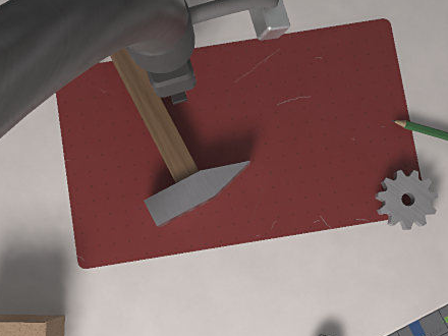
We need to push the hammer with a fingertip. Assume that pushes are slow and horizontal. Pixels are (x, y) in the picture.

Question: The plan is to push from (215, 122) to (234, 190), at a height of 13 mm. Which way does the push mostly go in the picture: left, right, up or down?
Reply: down

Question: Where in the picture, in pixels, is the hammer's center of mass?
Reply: (187, 185)

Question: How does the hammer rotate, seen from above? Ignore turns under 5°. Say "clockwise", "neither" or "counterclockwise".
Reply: clockwise
